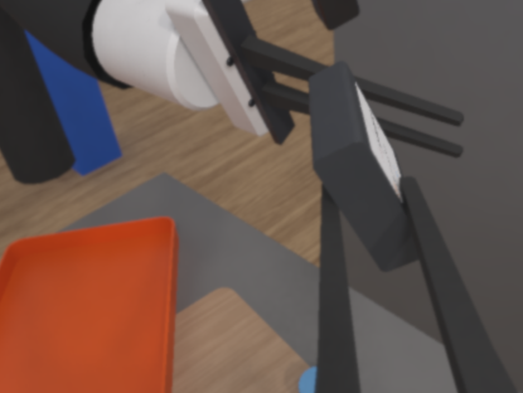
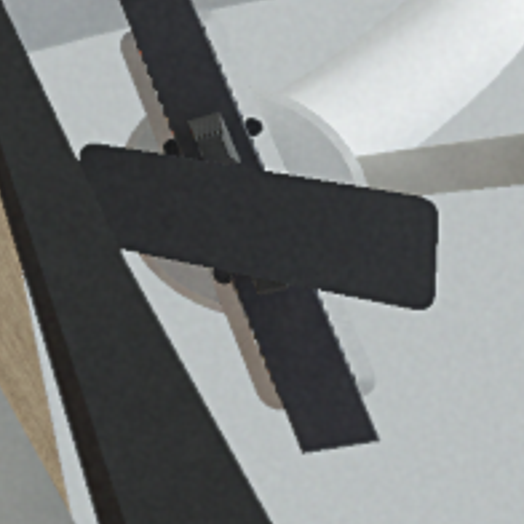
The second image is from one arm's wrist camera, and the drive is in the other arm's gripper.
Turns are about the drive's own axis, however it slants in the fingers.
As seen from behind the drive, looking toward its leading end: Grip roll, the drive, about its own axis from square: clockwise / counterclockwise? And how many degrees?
Counterclockwise, 26°

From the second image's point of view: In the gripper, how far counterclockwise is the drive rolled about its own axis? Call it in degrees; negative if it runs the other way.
-26

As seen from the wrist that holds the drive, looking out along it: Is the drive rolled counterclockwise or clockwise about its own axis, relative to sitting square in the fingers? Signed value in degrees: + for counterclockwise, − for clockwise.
+26

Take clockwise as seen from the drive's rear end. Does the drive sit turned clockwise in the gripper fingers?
No

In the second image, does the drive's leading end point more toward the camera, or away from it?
Toward
